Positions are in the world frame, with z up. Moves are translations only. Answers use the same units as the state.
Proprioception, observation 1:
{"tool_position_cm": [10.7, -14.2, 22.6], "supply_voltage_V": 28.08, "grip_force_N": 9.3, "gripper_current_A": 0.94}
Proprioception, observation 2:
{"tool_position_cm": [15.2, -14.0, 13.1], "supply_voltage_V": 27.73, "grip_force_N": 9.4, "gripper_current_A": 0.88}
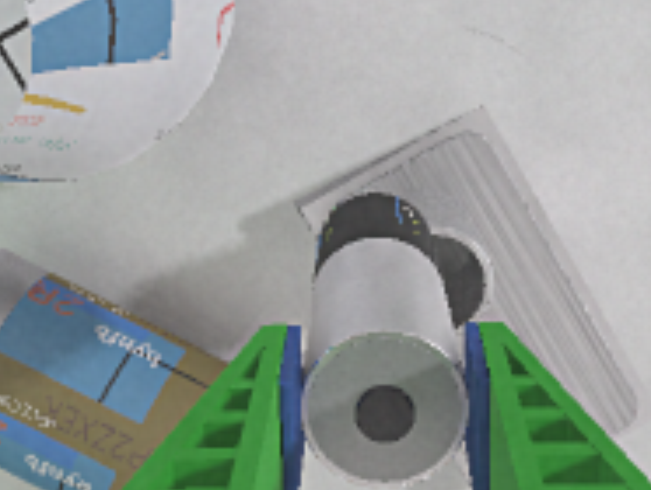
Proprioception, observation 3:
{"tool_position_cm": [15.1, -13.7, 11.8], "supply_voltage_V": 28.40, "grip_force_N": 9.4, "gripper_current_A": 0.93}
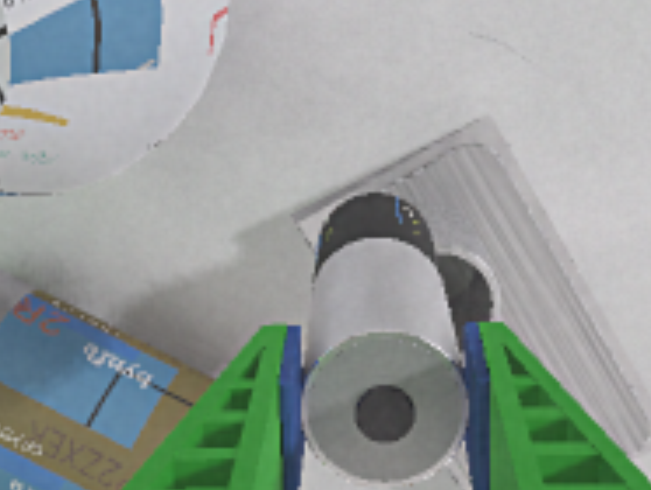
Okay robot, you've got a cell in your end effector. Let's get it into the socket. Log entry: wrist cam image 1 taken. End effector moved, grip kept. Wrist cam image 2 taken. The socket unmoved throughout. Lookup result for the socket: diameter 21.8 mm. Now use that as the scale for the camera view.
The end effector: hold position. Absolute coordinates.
[15.1, -13.7, 11.8]
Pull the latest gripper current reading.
0.93 A
